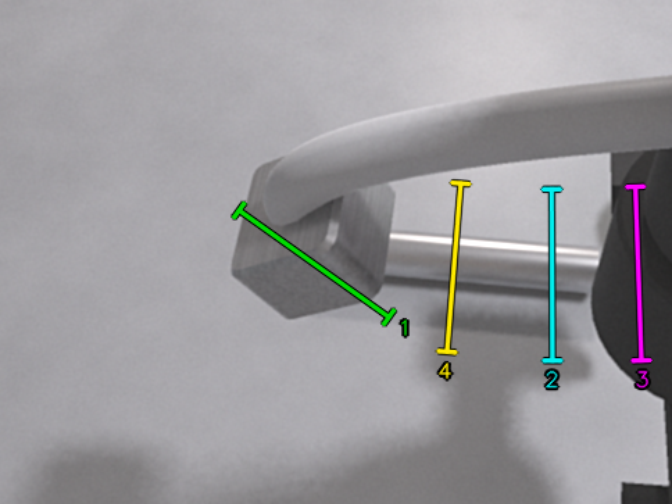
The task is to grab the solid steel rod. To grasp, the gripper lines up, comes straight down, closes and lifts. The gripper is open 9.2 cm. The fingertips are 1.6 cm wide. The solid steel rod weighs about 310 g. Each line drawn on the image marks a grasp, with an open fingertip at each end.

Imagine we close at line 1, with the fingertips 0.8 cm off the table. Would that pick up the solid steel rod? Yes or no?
No
